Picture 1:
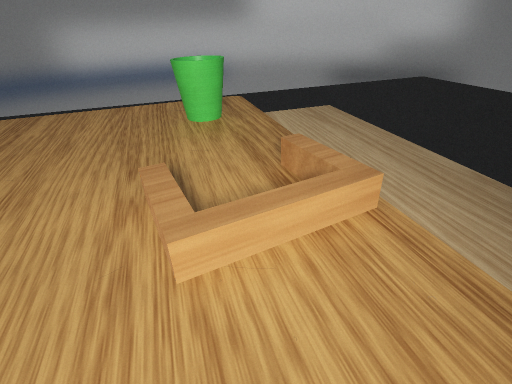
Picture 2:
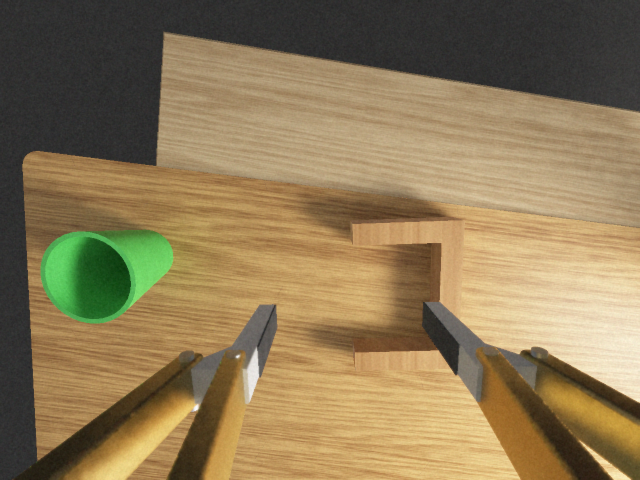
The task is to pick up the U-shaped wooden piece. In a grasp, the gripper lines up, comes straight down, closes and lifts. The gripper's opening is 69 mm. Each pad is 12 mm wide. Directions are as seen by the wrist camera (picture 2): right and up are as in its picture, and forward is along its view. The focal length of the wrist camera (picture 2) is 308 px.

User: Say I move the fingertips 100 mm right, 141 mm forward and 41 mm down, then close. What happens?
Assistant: It's held firmly, and lifts cleanly.
